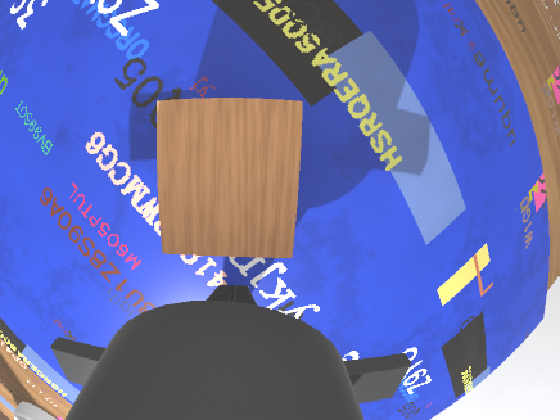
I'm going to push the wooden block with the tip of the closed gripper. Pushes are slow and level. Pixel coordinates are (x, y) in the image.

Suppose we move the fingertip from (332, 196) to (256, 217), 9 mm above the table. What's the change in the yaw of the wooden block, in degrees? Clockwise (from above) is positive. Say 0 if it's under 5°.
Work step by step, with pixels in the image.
In the image, it goes mostly left.
The center of mass is at (231, 173).
The push's line passes below the center of mass.
Pushing left, below the center of mass, turns it clockwise.
Answer: 21
